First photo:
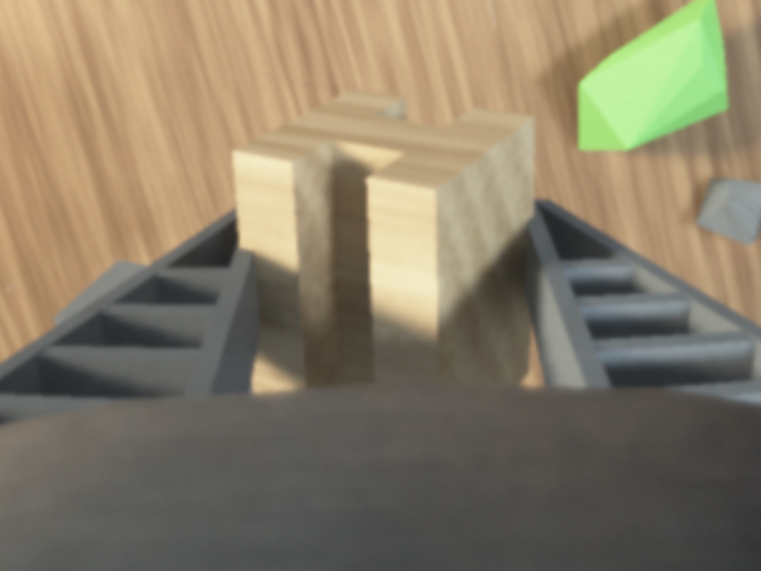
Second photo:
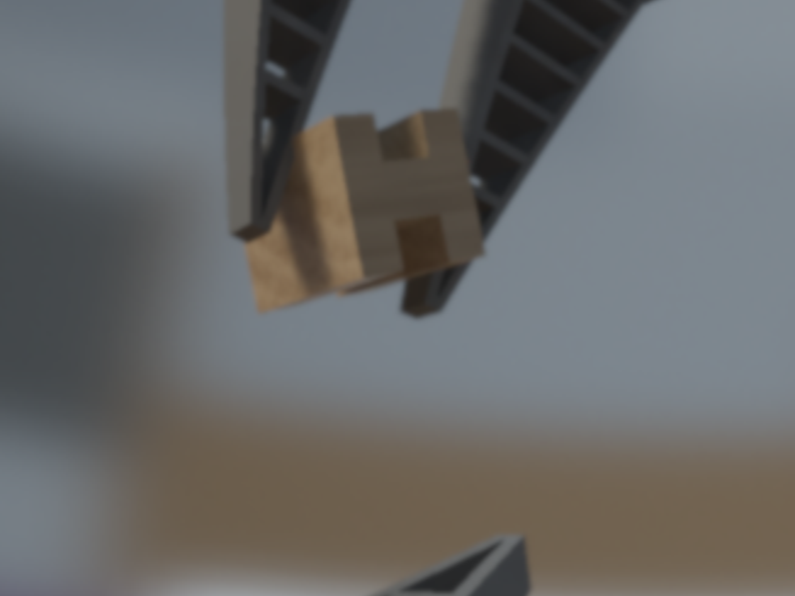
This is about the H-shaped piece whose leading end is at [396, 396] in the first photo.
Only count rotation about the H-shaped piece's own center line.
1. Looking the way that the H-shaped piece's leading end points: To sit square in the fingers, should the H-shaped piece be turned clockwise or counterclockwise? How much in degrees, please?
counterclockwise, 30°
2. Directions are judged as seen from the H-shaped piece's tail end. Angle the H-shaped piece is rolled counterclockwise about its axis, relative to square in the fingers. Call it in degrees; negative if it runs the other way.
-30
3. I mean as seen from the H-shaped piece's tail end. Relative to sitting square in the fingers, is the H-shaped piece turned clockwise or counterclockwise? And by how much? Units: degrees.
clockwise, 30°
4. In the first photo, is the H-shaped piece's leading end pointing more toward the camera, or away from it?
away
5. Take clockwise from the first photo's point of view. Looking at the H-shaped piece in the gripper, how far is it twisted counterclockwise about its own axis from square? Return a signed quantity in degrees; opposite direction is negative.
-30
